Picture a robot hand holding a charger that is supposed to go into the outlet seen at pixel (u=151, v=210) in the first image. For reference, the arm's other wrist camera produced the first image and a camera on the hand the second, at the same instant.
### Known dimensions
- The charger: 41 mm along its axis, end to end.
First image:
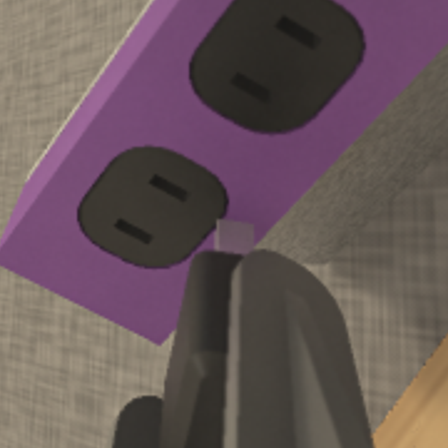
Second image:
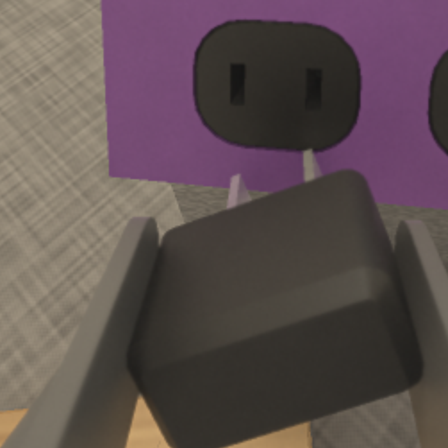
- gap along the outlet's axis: 1.3 mm
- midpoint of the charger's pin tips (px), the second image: (278, 177)
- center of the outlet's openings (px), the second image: (275, 87)
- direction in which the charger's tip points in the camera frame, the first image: [0.00, -0.39, 0.92]
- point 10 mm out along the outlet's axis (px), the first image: (141, 252)
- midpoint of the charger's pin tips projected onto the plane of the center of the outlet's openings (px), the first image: (228, 247)
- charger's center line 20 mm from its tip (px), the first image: (228, 336)
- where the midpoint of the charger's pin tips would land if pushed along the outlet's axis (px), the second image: (279, 174)
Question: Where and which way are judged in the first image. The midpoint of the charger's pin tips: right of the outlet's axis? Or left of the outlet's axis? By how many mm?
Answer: right, 14.5 mm
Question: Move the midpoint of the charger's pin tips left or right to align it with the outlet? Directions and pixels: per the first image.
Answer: left
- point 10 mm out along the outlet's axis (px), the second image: (263, 111)
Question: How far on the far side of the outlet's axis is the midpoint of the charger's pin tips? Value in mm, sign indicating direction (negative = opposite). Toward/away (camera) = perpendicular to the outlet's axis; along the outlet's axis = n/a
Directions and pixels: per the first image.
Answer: 5.3
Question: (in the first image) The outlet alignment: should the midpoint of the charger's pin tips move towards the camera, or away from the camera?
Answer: towards
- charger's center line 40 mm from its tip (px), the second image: (275, 372)
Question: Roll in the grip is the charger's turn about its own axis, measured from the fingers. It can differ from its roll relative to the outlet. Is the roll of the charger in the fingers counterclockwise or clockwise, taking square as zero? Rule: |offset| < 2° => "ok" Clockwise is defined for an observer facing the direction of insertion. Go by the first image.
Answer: counterclockwise
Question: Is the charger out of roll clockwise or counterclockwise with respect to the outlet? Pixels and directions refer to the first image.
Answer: counterclockwise
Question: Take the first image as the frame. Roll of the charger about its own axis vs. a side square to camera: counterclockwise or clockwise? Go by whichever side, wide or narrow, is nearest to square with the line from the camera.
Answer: clockwise
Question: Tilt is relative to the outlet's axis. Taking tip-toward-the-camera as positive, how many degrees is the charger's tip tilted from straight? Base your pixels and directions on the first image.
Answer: -8 degrees
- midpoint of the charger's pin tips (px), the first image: (227, 252)
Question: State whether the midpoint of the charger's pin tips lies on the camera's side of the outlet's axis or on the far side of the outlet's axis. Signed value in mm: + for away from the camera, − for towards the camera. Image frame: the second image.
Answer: 14.3
